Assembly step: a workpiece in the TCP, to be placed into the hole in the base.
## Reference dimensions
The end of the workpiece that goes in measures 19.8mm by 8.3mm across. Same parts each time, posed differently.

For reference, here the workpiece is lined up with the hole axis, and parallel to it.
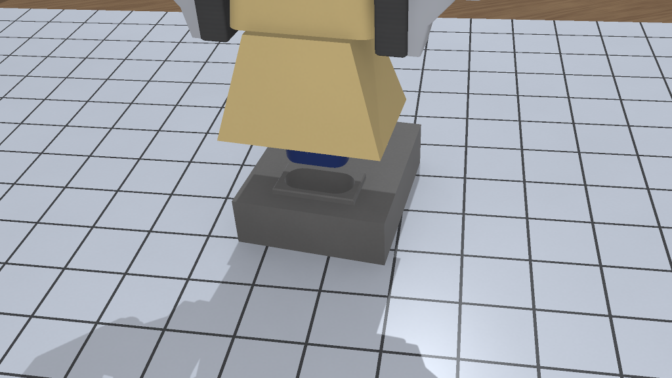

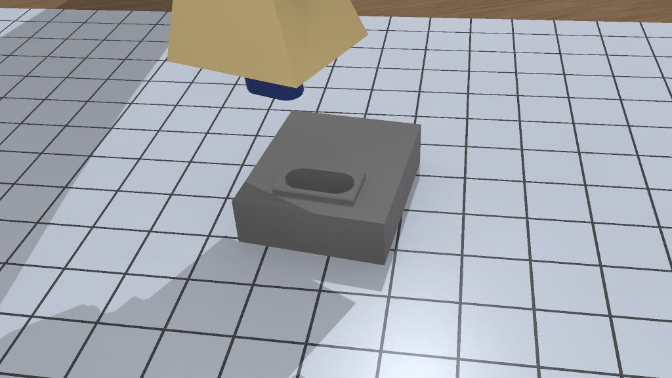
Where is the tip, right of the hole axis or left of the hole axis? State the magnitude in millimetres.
10.8 mm left
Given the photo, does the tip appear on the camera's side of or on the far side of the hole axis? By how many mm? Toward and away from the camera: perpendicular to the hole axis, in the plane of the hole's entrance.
7.8 mm to the far side

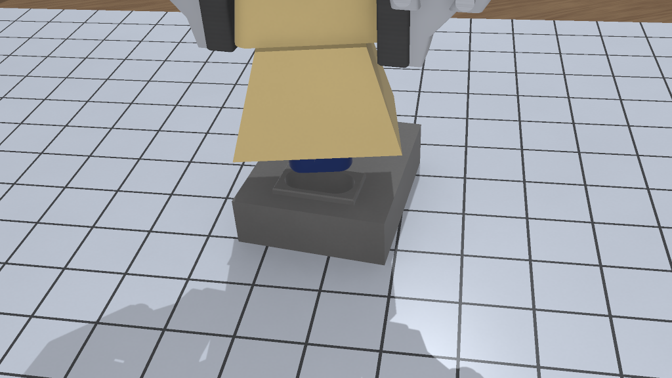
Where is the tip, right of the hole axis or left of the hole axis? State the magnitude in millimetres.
0.8 mm right
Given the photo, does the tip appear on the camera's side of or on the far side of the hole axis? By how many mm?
1.9 mm to the far side

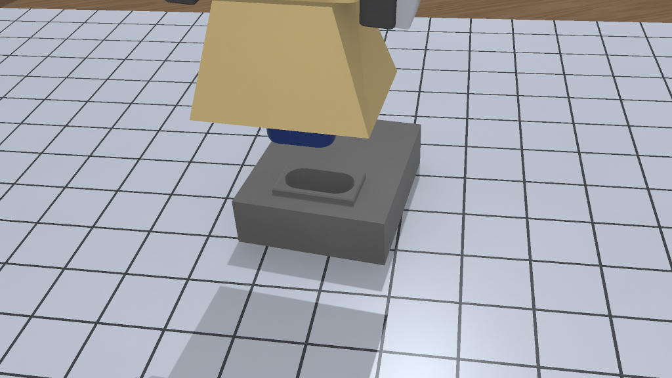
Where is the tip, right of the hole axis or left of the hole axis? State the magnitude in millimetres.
4.2 mm left
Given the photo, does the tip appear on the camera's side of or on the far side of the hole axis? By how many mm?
11.3 mm to the camera's side

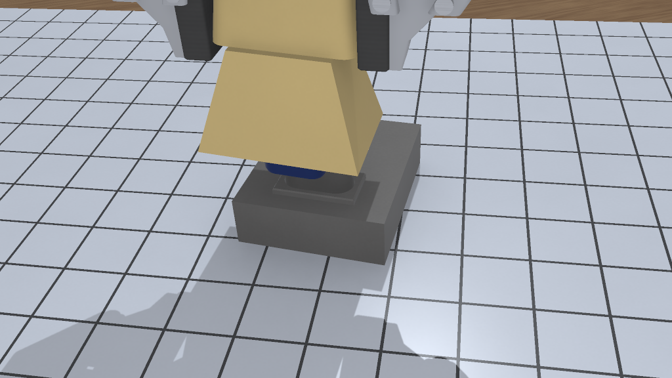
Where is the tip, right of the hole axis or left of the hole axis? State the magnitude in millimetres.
7.0 mm left
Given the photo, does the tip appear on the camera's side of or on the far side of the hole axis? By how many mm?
2.8 mm to the far side

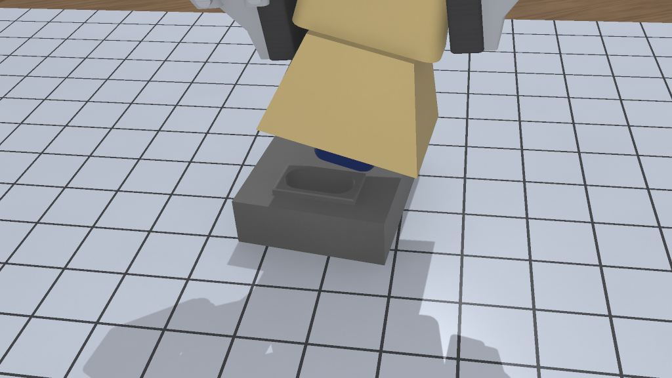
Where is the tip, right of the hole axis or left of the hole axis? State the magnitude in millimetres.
8.1 mm right
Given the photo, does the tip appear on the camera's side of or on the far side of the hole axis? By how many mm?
2.5 mm to the far side

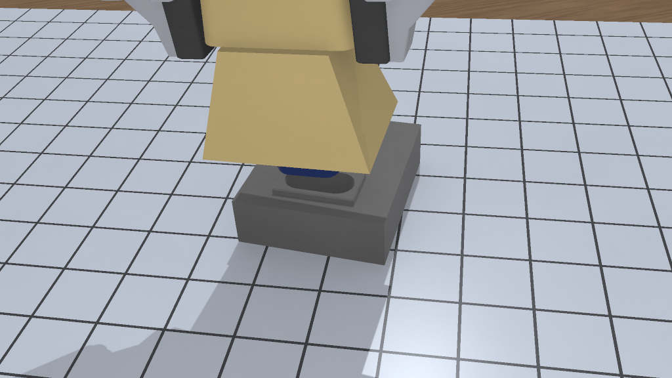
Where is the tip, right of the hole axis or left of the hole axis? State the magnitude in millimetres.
2.7 mm left
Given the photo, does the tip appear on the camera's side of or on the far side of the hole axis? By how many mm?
7.5 mm to the camera's side
